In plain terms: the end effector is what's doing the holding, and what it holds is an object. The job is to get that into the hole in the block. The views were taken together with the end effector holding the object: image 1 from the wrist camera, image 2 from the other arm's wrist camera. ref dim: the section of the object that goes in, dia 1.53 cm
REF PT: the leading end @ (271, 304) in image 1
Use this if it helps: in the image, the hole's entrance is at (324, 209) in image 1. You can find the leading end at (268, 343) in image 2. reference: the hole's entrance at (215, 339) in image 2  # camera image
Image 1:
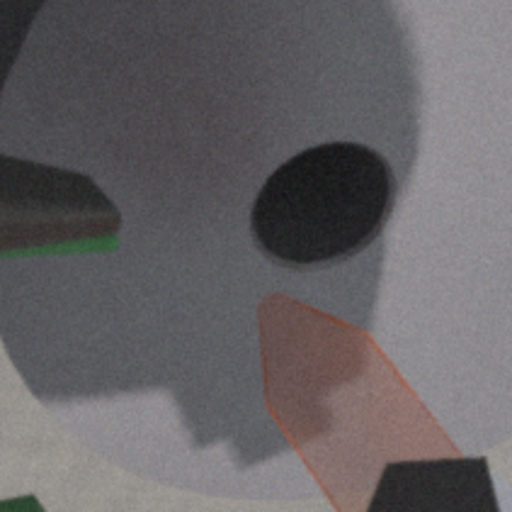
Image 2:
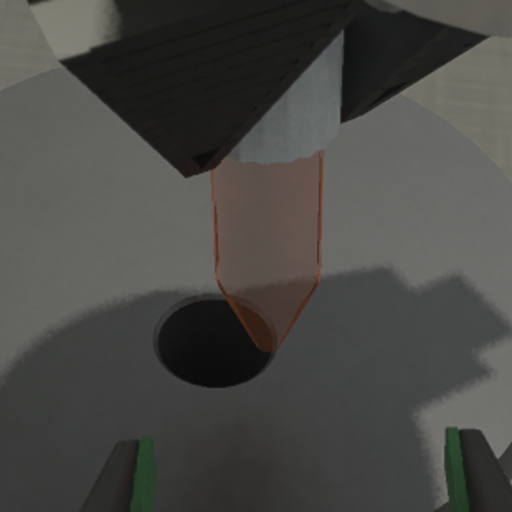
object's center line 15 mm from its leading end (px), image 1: (327, 383)
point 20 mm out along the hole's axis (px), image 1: (383, 313)
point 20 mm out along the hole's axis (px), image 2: (217, 253)
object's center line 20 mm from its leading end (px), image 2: (267, 240)
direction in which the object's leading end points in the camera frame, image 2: [-0.02, 0.72, 0.70]
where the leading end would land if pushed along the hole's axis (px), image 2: (265, 381)
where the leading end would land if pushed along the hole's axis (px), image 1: (247, 256)

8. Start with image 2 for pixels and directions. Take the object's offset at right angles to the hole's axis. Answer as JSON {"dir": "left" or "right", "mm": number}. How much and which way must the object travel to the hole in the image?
{"dir": "left", "mm": 8.3}

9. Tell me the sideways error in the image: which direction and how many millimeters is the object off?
Right, 8.3 mm

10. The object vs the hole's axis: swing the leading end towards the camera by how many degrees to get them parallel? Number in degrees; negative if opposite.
-7

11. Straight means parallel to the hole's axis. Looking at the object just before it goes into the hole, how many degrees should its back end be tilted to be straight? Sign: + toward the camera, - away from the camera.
+7°

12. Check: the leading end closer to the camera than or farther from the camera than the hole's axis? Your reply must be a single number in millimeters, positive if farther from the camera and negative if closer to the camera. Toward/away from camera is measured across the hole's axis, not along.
-8.3

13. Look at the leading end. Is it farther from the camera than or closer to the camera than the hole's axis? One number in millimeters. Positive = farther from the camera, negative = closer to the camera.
-8.3

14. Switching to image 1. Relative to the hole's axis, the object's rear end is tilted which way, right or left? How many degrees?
7 deg right

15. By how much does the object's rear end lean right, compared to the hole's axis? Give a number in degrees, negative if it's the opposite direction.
7
